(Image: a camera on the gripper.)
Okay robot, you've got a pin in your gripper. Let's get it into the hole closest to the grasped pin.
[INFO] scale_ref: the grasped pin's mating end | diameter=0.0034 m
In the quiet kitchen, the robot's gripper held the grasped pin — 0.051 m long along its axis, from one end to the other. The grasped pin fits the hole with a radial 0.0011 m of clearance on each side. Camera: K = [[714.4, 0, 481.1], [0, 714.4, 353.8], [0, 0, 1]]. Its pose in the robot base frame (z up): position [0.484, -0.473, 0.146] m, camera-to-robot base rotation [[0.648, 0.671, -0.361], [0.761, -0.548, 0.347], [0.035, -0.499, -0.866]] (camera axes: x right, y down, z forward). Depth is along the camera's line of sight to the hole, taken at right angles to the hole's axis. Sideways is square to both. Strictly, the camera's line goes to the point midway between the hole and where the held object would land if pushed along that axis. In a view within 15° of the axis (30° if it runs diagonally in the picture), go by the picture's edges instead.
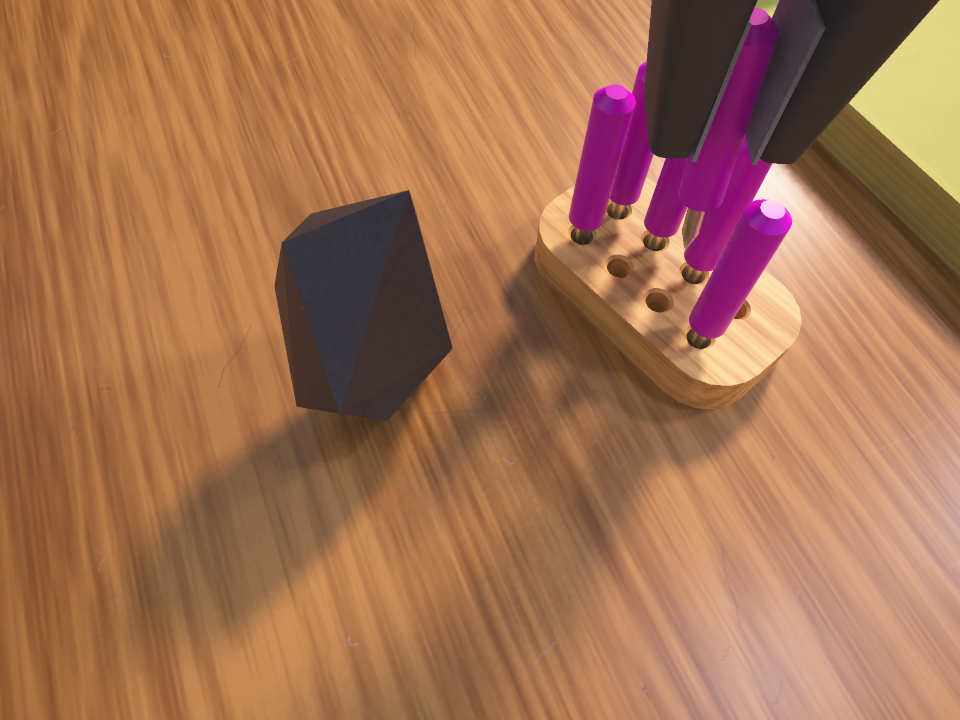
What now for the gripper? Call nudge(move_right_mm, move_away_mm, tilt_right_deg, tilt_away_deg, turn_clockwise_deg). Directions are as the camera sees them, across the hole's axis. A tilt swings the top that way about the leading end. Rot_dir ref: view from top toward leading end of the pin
nudge(-0.7, 0.5, 5, 1, 0)
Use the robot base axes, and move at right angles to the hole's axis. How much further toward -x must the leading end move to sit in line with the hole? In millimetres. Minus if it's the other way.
0.9
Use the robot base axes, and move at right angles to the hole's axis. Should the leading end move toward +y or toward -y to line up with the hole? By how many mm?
0.2 mm +y
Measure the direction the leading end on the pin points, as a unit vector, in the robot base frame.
[0.08, 0.05, -1.00]
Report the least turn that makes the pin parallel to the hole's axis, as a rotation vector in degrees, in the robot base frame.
[-3, 5, 0]
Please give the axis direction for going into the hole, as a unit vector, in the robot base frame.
[0.00, 0.00, -1.00]
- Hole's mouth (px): (658, 300)
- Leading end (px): (685, 247)
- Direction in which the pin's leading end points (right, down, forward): [0.05, 0.52, 0.85]
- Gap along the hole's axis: 20.2 mm
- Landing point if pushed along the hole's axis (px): (660, 303)
